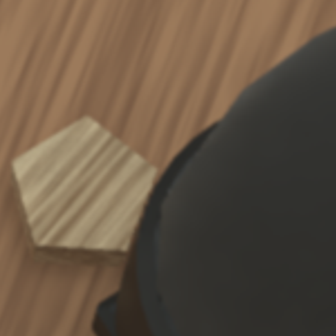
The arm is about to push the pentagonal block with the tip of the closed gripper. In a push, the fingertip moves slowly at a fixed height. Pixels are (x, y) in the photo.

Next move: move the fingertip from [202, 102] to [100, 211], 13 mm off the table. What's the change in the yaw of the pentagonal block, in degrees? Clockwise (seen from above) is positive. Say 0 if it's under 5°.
34
